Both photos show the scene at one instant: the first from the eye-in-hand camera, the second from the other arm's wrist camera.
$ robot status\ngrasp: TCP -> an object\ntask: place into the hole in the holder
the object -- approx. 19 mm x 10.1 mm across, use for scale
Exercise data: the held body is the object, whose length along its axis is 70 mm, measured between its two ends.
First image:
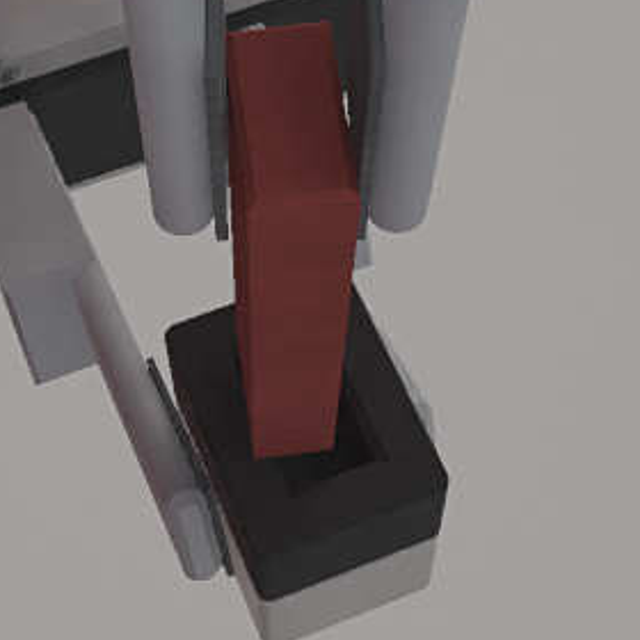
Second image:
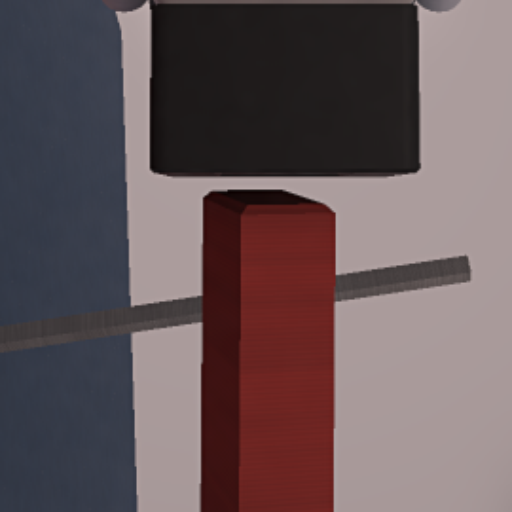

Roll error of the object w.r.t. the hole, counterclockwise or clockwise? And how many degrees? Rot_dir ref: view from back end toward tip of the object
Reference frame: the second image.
Clockwise, 14°
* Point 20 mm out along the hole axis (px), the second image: (282, 357)

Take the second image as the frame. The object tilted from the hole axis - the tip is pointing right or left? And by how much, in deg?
Right, 1°
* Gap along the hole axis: 2.4 mm
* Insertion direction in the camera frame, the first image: [0.02, 0.49, 0.87]

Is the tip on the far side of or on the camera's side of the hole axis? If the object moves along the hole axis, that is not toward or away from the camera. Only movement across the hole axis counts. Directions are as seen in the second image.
Camera's side

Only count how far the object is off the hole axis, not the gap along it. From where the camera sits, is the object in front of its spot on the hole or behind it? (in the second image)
in front
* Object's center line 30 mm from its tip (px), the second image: (263, 470)
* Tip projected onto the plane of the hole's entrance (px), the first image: (283, 395)

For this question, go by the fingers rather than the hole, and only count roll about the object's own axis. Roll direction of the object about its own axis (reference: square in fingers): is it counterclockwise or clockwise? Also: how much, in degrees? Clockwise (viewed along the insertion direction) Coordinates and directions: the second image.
Counterclockwise, 7°
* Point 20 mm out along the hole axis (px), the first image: (301, 333)

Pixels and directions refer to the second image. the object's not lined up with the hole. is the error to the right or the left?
to the left

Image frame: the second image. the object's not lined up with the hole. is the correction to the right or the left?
to the right
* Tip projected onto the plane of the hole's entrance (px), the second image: (265, 175)
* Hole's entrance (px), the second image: (281, 175)
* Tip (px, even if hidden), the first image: (283, 387)
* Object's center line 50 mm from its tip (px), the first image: (287, 211)
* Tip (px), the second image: (265, 196)
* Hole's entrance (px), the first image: (302, 404)
